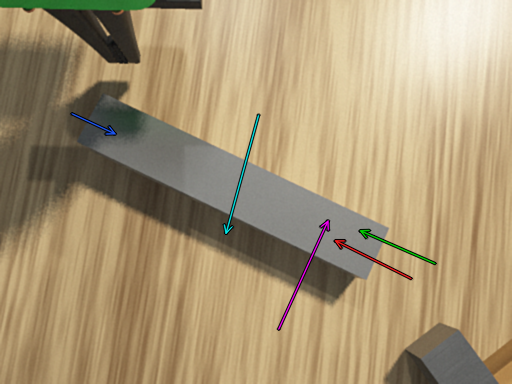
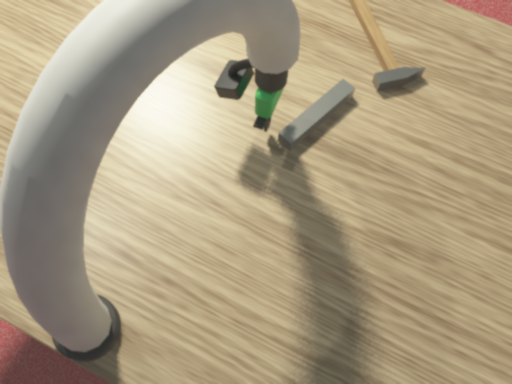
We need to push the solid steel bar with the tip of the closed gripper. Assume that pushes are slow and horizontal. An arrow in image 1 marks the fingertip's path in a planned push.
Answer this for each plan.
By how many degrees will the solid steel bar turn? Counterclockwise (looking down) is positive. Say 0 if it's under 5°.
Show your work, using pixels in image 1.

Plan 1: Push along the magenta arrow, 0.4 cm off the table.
Center of mass: (232, 187)
Path: (278, 329) to (327, 221)
Looking along the push, its line passes 5.4 cm right of the center of mass.
Pushing on the right turns it counterclockwise.
Answer: 15
